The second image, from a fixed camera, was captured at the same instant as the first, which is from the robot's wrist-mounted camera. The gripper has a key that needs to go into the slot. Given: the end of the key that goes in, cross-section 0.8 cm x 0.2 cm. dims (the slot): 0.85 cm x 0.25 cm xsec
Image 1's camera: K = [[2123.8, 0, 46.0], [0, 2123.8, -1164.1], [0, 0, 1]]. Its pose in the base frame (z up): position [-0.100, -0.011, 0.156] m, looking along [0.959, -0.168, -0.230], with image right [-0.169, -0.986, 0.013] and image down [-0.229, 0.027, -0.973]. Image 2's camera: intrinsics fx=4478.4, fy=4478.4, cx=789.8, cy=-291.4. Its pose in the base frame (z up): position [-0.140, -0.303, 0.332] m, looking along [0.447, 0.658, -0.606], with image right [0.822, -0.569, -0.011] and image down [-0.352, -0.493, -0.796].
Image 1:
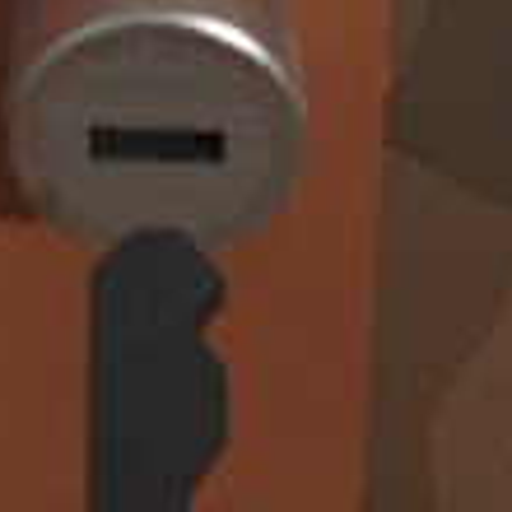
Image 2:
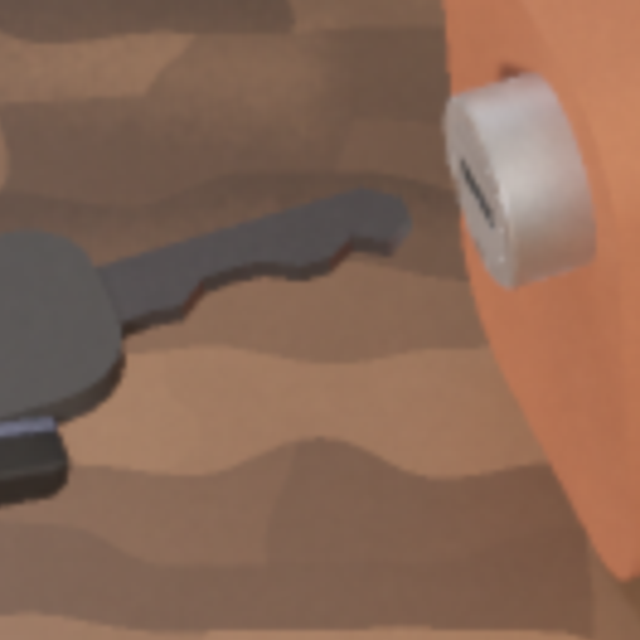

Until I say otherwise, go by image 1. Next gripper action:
It's lined up and straight, so slide it straight in.
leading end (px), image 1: (156, 241)
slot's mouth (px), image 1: (156, 144)
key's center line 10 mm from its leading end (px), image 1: (160, 404)
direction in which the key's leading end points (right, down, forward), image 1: [0.03, -0.23, 0.97]
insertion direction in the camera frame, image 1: [0.03, -0.23, 0.97]
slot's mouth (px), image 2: (477, 193)
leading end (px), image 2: (406, 213)
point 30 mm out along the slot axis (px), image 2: (164, 287)
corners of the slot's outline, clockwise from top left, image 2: (461, 154), (493, 212), (494, 232), (462, 174)
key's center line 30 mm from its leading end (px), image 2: (90, 309)
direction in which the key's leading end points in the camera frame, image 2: [0.92, -0.25, 0.31]
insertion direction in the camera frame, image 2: [0.92, -0.25, 0.31]
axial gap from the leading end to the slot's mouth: 7 mm
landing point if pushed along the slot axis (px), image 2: (477, 192)
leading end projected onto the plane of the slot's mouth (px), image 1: (153, 144)
